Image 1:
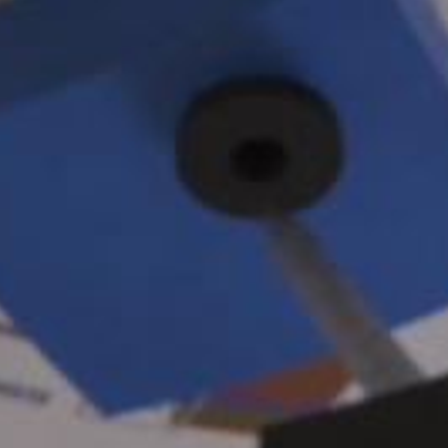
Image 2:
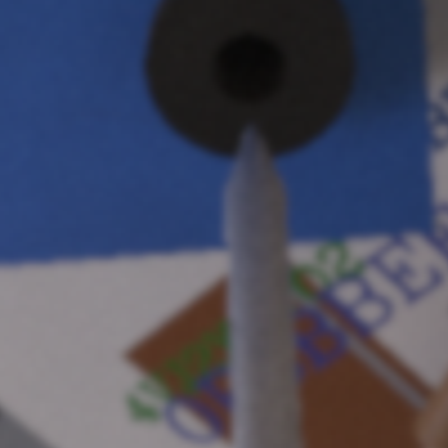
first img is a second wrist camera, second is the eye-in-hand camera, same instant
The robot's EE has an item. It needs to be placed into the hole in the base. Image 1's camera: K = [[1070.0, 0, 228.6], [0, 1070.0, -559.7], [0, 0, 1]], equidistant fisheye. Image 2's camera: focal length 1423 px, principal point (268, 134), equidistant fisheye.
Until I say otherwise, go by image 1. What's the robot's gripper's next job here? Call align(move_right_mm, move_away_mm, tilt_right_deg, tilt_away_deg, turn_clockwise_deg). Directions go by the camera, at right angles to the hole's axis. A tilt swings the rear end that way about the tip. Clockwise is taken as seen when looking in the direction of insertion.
align(-0.6, 0.7, -17, 9, 0)

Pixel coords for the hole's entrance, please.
(259, 160)

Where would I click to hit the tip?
(266, 207)

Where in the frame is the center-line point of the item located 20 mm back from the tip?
(325, 291)

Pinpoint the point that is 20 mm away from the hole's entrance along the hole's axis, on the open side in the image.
(263, 261)

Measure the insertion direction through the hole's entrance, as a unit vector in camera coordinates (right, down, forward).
[0.00, 0.01, 1.00]

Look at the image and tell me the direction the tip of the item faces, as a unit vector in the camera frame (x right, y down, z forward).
[-0.27, 0.17, 0.95]

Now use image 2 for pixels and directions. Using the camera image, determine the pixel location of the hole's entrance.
(249, 69)

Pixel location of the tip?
(252, 126)

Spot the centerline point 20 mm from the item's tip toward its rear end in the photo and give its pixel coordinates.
(260, 296)

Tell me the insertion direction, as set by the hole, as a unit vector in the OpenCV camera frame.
[0.01, -0.48, 0.88]

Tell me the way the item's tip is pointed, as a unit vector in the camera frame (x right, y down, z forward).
[-0.04, -0.74, 0.67]

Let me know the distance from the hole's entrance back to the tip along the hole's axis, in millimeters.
10.7

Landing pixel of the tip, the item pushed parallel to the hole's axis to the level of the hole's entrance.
(254, 76)

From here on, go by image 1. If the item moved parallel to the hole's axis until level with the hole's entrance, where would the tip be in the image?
(264, 156)

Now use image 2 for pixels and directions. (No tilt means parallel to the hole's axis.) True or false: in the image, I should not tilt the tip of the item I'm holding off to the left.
True

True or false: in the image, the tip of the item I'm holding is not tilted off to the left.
False

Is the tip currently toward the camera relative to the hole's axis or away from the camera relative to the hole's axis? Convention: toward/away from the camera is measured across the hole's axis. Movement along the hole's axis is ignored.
away
